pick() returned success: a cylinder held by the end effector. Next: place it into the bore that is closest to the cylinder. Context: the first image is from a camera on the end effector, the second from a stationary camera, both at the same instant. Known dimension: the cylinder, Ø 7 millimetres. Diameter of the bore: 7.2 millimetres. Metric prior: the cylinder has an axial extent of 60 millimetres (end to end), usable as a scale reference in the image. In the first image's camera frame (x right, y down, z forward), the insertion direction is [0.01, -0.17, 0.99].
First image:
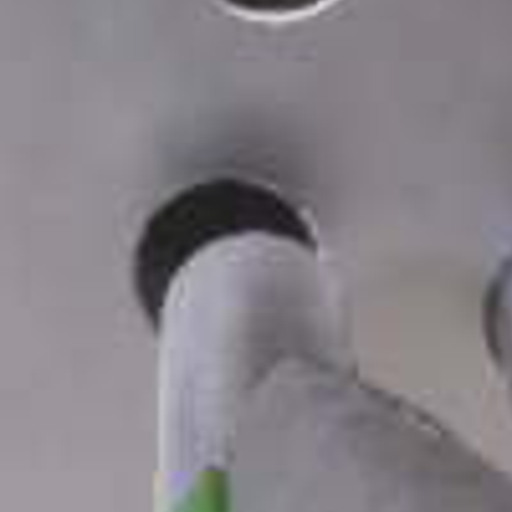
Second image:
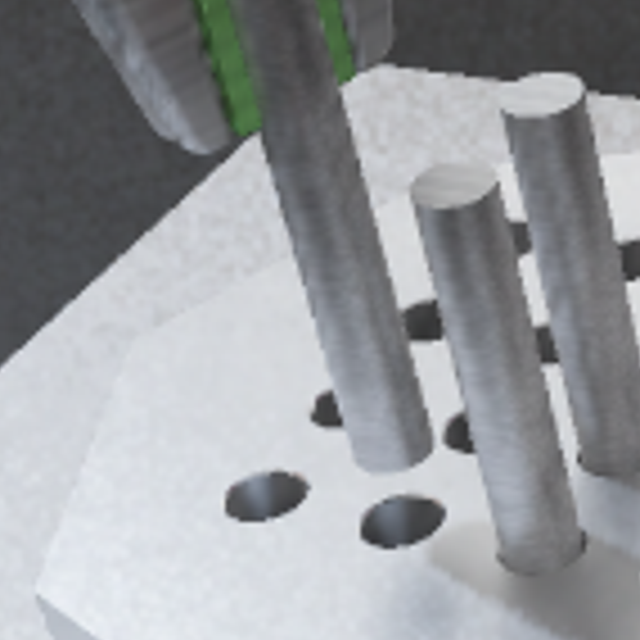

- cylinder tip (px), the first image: [255, 323]
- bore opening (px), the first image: [227, 271]
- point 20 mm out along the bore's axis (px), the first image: [233, 452]
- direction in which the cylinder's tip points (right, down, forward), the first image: [0.01, -0.18, 0.98]
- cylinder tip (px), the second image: [394, 449]
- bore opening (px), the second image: [401, 520]
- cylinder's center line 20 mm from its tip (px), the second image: [338, 250]
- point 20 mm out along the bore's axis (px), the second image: [348, 327]
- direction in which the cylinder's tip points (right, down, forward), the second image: [0.08, 0.79, 0.61]
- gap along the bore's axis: 7.4 mm
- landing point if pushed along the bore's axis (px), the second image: [413, 519]
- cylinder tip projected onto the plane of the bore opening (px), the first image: [251, 263]
